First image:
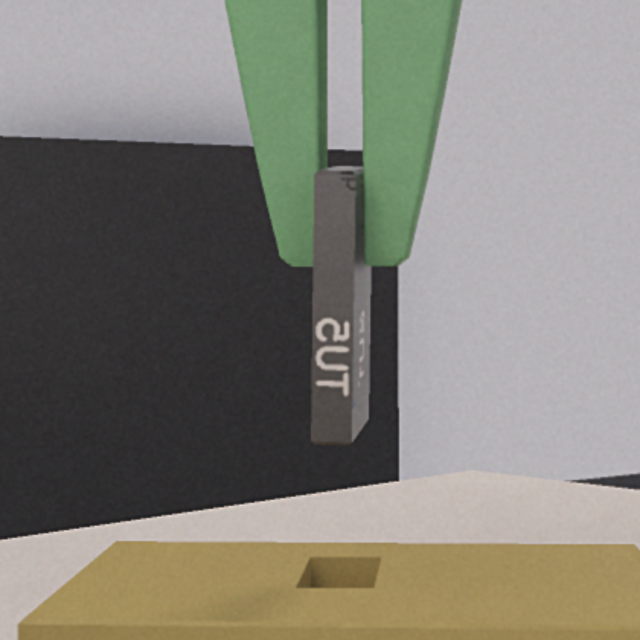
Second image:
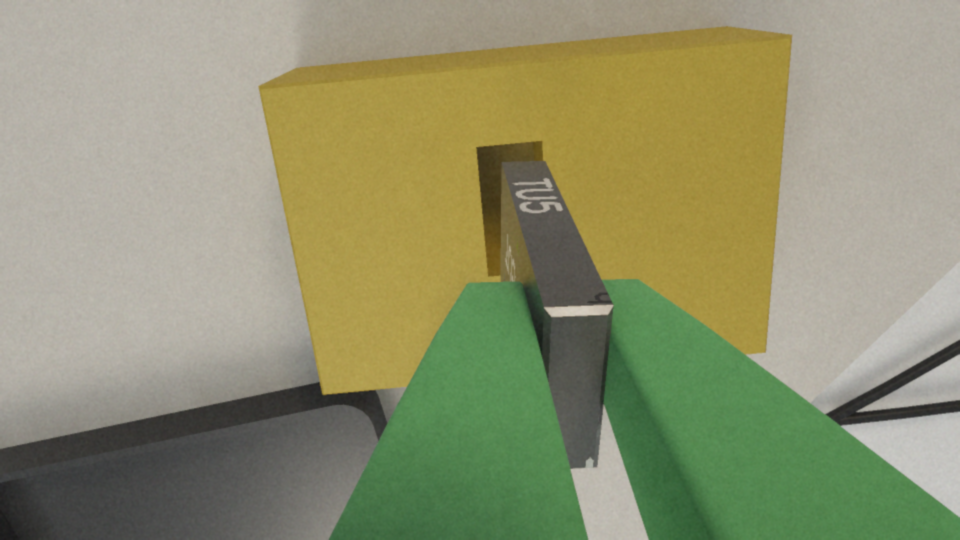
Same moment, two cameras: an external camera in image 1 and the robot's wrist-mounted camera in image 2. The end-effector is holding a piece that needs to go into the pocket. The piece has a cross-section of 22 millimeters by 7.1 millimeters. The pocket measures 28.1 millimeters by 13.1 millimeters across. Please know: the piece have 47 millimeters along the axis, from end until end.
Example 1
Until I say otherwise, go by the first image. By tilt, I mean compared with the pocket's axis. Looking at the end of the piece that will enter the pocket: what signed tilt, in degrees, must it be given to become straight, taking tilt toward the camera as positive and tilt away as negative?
5°
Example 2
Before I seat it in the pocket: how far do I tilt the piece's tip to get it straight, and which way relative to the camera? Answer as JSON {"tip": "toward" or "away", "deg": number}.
{"tip": "toward", "deg": 5}
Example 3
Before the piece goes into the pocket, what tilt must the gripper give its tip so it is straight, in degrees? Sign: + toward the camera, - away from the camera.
+5°
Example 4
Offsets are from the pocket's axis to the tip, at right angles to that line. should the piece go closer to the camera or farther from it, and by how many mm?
closer to the camera, 5.6 mm
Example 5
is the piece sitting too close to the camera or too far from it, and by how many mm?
too far from the camera, 5.6 mm
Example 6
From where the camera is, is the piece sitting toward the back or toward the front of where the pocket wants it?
back
